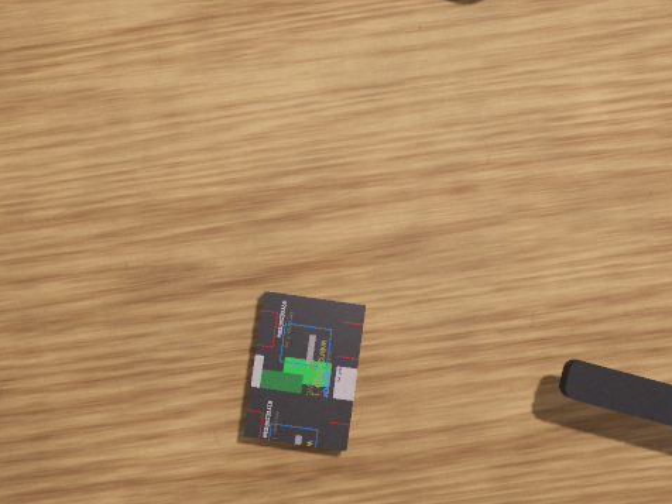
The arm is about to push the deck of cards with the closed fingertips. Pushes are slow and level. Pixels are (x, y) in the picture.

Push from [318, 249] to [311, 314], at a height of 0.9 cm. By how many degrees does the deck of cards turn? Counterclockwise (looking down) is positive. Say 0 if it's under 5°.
0
